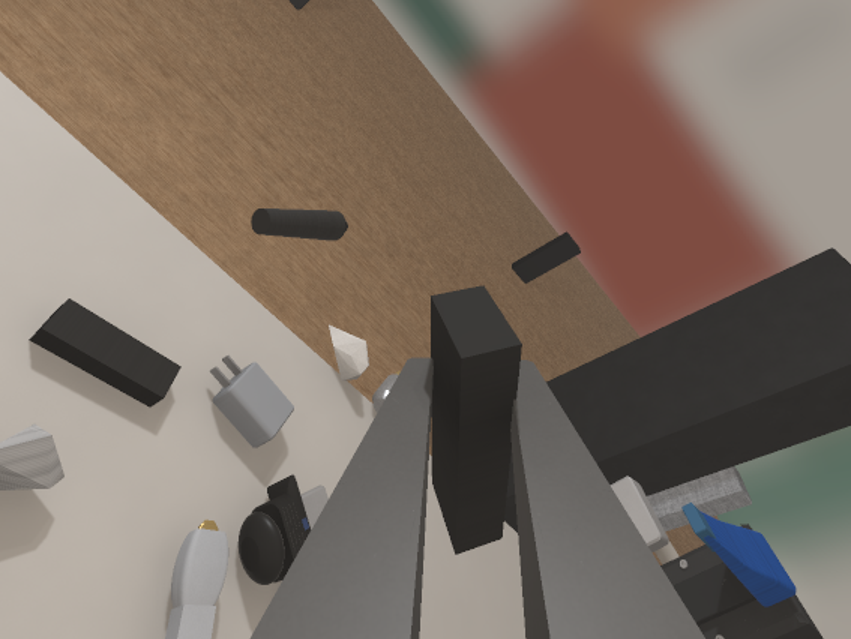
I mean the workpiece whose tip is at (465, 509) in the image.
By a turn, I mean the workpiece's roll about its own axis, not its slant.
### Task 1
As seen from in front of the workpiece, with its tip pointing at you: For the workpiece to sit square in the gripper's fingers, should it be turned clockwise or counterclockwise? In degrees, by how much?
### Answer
counterclockwise, 20 deg

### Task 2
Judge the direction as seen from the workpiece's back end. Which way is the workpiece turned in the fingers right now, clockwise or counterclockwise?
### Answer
counterclockwise

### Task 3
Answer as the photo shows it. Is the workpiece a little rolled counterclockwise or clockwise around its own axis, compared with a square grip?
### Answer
counterclockwise
